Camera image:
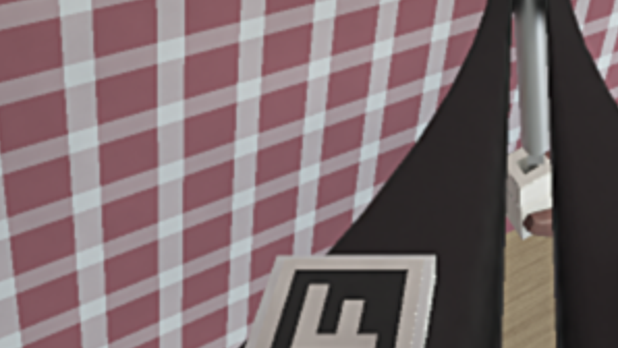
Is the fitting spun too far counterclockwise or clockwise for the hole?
Clockwise
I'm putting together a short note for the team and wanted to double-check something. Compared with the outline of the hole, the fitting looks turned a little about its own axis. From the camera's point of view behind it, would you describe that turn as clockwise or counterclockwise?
Clockwise
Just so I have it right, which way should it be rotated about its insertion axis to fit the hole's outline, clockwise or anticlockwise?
Anticlockwise
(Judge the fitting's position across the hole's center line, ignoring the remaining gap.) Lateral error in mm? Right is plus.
2 mm
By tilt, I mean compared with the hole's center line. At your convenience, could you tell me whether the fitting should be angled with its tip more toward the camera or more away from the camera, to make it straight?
Away
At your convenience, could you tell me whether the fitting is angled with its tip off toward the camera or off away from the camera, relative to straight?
Toward
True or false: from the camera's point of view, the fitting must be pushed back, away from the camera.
True
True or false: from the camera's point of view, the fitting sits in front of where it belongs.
True
